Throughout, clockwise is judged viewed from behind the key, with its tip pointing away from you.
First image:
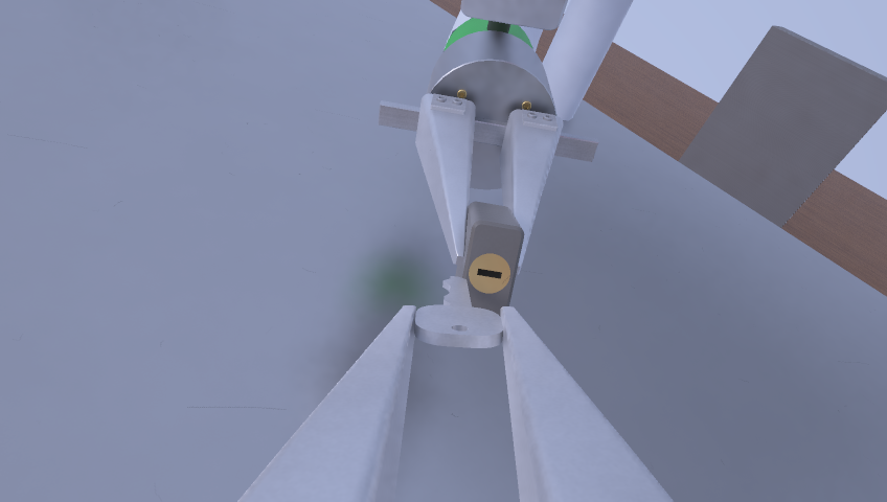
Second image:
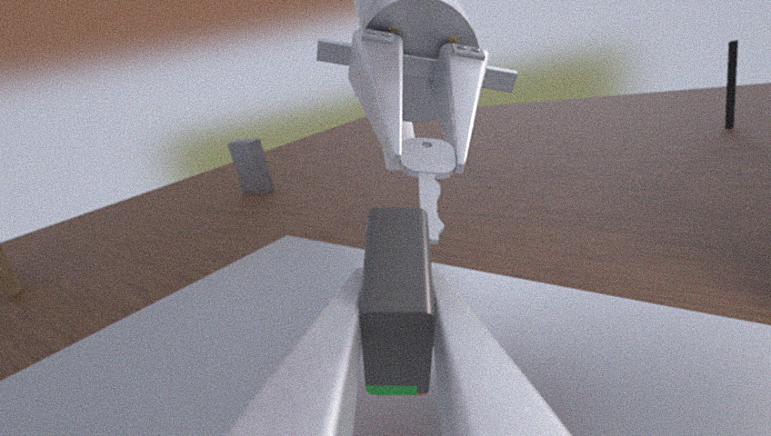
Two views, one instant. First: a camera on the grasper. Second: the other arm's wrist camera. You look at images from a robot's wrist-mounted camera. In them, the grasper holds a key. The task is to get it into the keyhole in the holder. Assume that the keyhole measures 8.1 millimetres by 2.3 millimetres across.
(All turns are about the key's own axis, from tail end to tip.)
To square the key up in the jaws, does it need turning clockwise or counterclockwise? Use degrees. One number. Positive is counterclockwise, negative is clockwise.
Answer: +4
